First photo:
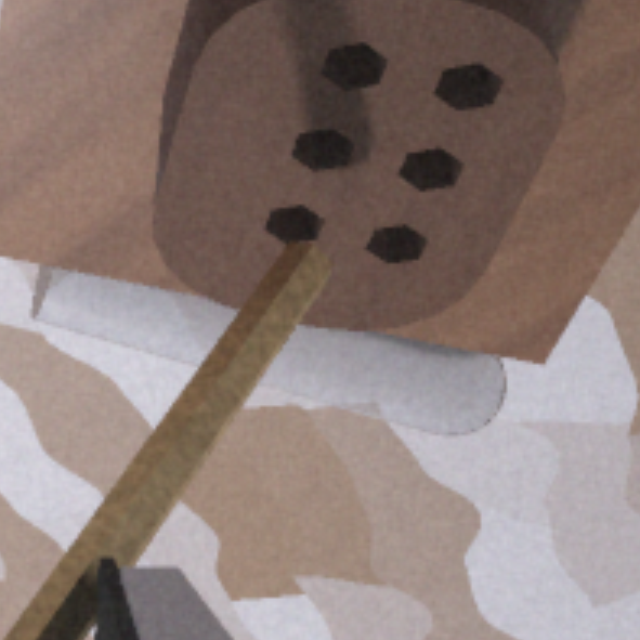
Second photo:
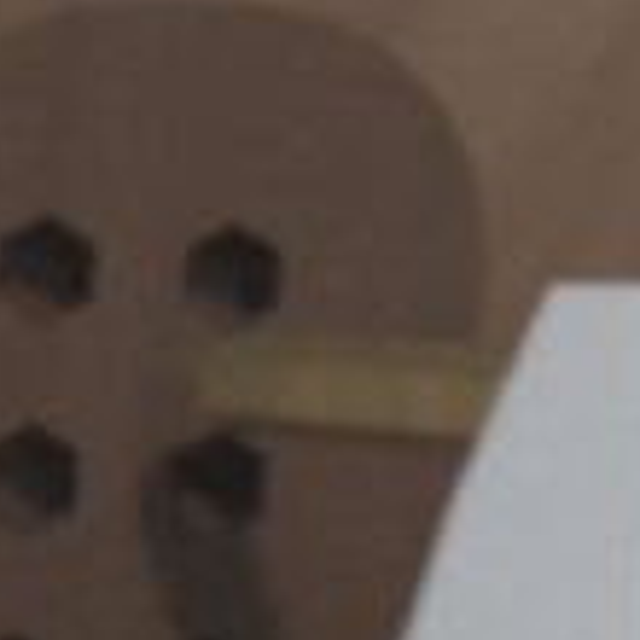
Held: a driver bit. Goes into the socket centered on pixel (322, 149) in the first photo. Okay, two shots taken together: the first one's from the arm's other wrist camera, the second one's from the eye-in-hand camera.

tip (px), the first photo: [309, 259]
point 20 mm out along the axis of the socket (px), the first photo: [329, 353]
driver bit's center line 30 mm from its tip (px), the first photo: [112, 542]
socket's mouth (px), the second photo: [218, 485]
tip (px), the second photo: [235, 383]
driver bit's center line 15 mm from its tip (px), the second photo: [424, 397]
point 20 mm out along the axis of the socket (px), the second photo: [249, 530]
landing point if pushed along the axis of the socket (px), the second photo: [224, 373]
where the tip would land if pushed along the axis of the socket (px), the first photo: [308, 191]
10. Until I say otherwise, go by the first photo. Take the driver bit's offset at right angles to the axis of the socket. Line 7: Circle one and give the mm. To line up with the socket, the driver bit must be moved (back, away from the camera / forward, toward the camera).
Forward, toward the camera, 4.7 mm
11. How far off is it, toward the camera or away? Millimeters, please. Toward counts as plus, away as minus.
-4.7 mm
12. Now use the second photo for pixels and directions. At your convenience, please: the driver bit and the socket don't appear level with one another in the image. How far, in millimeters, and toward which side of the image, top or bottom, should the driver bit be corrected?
Toward the bottom, 4.8 mm
